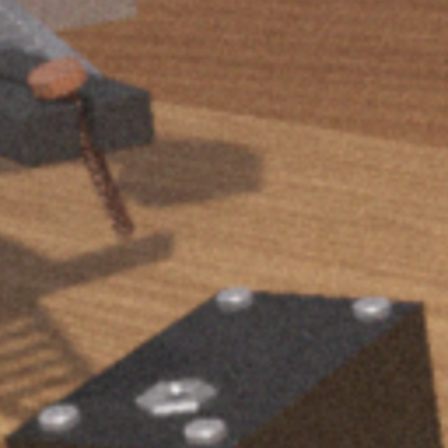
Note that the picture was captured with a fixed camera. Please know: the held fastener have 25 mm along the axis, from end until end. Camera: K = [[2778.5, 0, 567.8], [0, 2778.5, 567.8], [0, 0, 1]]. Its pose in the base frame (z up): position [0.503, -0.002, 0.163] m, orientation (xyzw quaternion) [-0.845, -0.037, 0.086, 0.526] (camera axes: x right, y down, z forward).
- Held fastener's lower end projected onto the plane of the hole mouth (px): (156, 396)
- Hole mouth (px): (176, 393)
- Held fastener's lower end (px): (126, 234)
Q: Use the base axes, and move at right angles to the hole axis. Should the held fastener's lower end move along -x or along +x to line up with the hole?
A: +x
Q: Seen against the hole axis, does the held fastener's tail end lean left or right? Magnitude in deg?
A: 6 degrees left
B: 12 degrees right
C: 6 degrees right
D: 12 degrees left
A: D
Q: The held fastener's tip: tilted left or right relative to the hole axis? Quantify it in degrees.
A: Right, 12 degrees
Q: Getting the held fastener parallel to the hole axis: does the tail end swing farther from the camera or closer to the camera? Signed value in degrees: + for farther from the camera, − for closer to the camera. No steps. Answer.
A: 7
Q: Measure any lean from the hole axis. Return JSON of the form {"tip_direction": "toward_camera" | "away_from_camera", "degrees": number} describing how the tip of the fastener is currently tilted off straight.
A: {"tip_direction": "away_from_camera", "degrees": 7}
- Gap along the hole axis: 23.3 mm
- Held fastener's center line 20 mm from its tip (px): (68, 103)
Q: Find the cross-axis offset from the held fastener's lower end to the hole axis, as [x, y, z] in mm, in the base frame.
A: [2.6, 0.9, 0.0]
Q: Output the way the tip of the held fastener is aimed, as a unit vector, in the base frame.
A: [0.16, 0.19, -0.97]
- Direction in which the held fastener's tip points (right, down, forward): [0.29, 0.78, 0.56]
